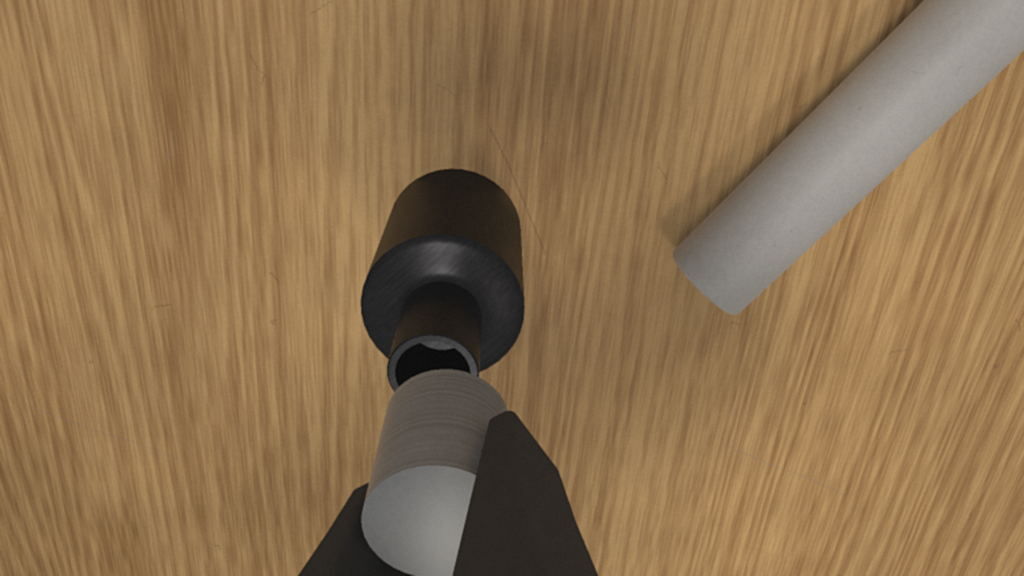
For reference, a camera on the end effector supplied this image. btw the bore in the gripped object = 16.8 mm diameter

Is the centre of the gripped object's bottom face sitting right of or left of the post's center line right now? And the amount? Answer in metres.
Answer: 0.0033 m right
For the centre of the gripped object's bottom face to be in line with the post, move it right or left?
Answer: left
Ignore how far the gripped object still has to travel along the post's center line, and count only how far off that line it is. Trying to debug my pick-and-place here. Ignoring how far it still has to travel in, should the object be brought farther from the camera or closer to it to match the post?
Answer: Closer
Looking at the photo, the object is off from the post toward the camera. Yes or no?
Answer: No
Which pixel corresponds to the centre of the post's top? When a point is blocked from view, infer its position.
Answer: [432, 374]
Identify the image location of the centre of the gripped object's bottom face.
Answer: [447, 420]
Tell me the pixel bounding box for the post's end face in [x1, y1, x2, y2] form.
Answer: [386, 334, 478, 412]
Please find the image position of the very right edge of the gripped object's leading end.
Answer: [508, 428]
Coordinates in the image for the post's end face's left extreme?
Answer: [386, 368]
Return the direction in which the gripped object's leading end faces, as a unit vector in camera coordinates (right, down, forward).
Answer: [-0.01, -0.45, 0.89]
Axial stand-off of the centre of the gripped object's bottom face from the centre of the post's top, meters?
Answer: 0.0086 m
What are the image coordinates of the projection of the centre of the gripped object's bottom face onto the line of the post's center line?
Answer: [428, 404]
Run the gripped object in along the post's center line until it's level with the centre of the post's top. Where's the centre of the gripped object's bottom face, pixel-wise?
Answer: [451, 390]
